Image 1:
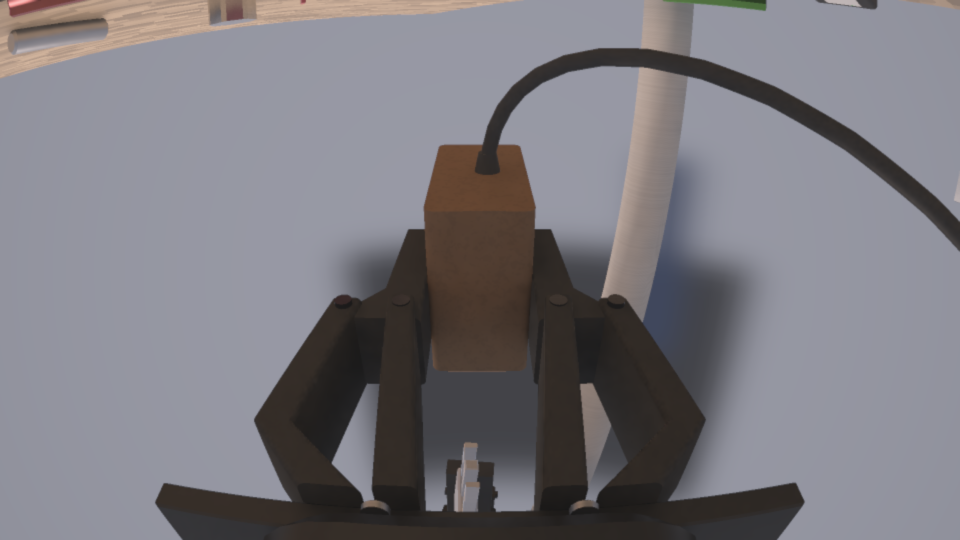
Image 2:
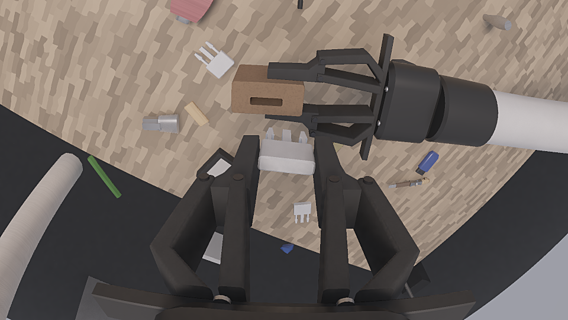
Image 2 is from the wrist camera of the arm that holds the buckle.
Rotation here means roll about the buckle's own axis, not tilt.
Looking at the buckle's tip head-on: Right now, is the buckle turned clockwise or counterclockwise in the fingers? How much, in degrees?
counterclockwise, 6°
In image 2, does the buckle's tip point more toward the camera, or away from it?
away
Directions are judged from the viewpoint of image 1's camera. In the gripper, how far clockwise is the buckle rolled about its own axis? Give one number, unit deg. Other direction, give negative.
-6
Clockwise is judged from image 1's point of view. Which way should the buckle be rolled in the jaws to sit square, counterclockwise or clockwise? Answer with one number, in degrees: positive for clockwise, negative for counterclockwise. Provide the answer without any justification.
+6
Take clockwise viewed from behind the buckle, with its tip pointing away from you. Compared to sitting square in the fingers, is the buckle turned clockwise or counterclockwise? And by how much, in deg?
clockwise, 6°
